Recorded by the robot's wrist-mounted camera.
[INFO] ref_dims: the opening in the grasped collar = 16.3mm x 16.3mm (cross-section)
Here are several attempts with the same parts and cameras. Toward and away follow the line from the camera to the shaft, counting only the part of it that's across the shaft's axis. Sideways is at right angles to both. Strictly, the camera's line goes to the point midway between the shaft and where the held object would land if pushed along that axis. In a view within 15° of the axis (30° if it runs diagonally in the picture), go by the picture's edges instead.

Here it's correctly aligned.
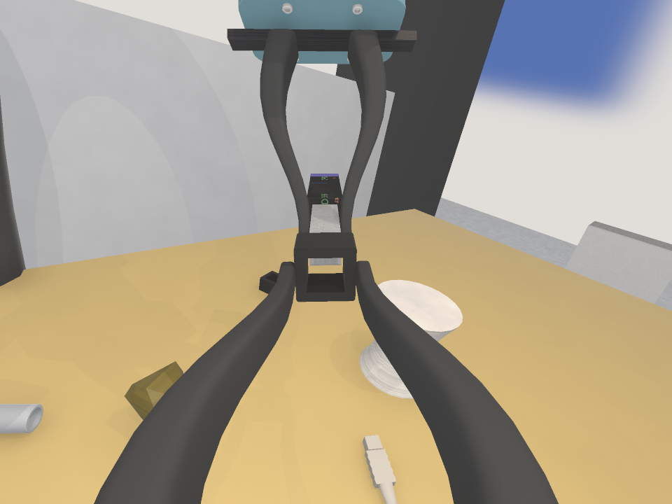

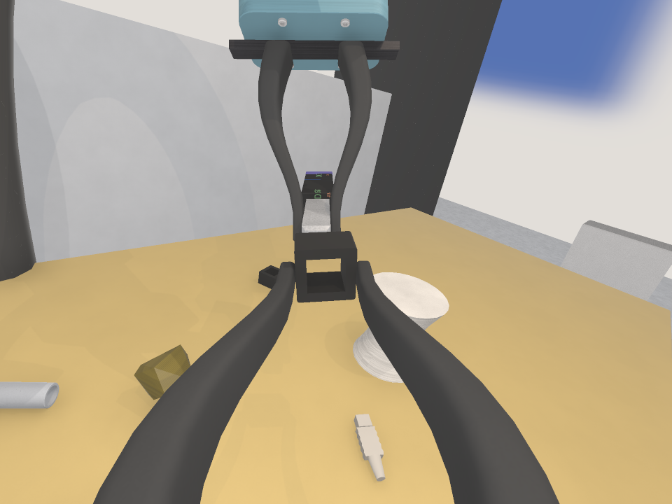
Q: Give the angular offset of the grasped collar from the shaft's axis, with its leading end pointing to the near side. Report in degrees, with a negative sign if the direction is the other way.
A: 3

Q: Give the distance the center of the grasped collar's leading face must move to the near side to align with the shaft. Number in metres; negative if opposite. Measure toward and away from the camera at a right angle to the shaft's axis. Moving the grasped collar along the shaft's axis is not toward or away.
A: -0.0027

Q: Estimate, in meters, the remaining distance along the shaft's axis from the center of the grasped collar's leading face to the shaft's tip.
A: 0.0255 m

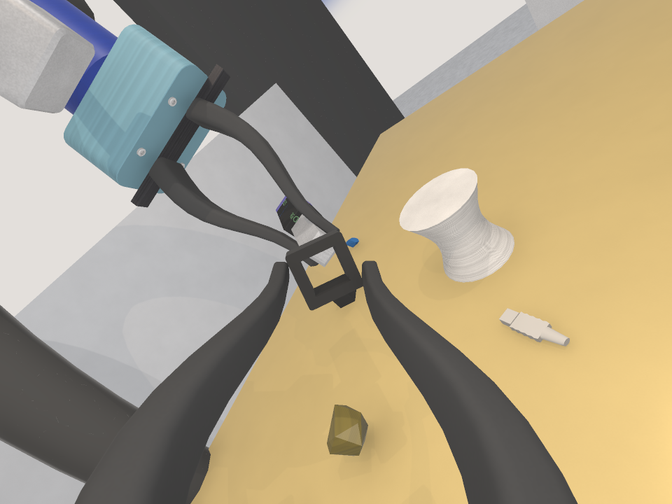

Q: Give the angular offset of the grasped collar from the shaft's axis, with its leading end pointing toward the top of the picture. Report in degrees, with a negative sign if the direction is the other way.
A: -12

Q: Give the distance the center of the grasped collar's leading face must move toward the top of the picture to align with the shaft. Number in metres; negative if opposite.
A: -0.0020

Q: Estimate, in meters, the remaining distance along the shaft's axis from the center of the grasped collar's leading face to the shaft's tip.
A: 0.0271 m

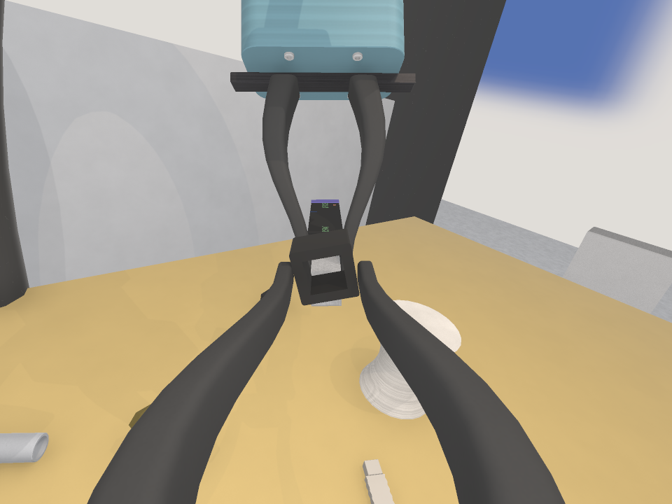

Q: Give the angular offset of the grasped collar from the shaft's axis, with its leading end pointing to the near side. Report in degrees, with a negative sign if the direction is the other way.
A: 0

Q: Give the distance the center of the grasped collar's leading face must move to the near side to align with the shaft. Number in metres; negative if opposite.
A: -0.0204

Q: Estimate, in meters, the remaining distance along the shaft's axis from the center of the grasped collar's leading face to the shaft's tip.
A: 0.0001 m

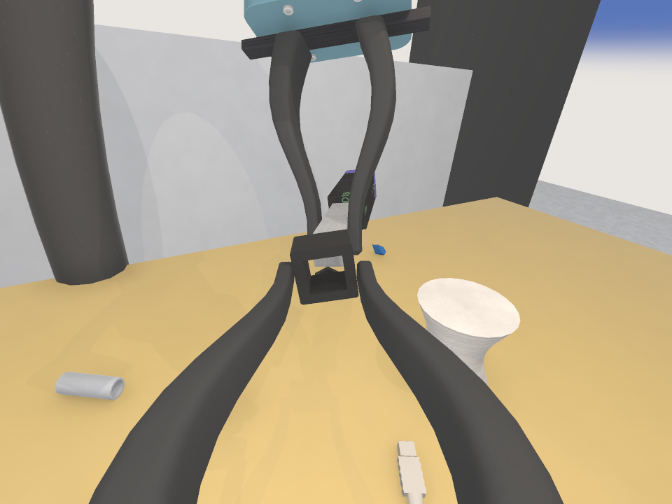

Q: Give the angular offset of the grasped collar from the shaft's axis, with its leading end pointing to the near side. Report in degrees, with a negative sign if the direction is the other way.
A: -7

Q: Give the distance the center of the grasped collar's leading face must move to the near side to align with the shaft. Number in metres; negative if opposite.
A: 0.0002

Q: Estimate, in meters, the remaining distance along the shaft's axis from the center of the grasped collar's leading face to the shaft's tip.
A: 0.0033 m

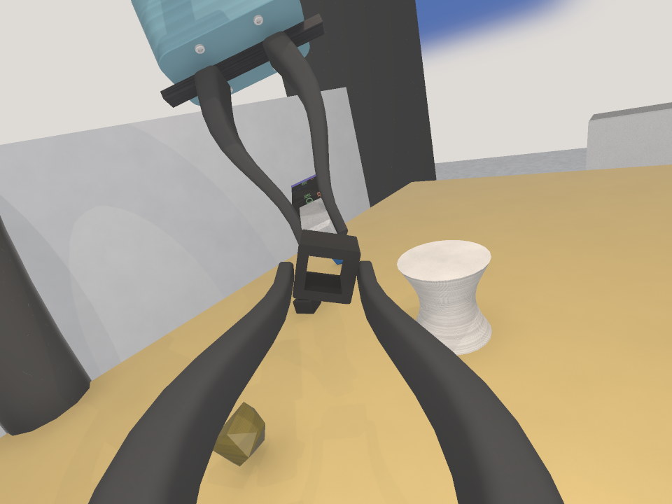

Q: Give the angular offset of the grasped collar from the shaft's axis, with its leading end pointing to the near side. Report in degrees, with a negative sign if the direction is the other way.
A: 3

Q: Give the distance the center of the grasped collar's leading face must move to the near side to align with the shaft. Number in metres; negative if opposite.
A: 0.0041

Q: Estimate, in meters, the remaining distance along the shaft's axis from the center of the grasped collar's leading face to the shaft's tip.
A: 0.0132 m
